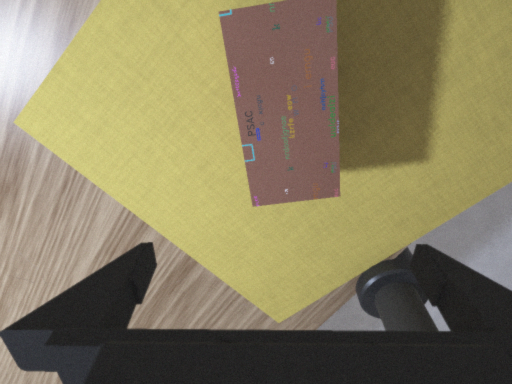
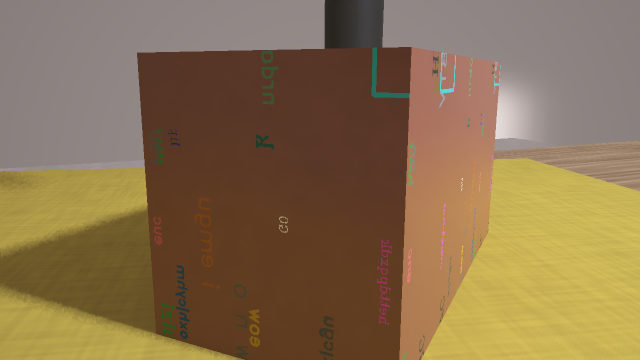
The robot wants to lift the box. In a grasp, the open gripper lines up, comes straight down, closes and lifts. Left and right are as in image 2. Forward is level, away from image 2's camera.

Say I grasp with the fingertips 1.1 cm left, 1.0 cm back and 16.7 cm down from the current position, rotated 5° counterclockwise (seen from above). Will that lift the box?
Yes
